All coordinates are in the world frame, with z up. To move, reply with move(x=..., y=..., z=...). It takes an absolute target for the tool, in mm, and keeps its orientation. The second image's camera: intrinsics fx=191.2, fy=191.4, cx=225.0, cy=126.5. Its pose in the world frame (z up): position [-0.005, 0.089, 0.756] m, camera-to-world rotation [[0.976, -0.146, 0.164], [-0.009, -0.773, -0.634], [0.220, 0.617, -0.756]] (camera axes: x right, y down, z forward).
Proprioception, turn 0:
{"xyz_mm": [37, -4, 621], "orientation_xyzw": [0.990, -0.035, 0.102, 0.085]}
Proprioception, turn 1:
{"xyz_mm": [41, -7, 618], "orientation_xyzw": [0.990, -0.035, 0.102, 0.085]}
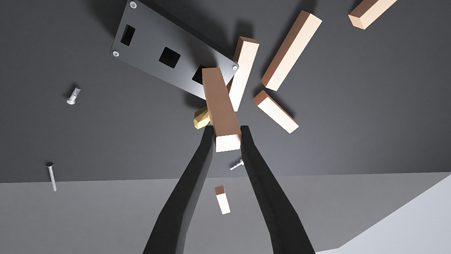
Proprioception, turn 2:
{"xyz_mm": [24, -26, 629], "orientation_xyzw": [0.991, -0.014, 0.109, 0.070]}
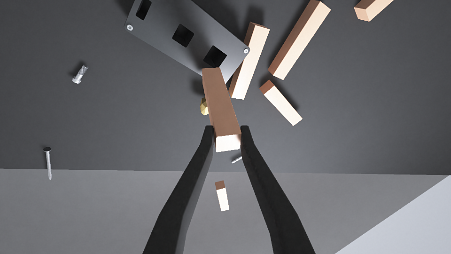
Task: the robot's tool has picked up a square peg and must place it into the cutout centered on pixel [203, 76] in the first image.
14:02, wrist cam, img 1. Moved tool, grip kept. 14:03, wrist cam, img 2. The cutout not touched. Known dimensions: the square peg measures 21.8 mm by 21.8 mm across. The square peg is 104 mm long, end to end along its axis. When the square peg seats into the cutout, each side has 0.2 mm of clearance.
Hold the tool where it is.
move(x=24, y=-26, z=629)
